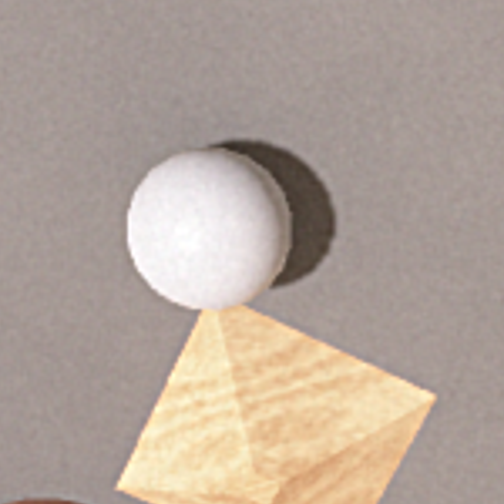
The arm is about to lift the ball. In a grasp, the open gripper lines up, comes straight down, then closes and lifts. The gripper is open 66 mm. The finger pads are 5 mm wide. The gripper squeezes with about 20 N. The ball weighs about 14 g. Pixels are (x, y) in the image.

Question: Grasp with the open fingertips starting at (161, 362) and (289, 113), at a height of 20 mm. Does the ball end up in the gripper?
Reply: Yes
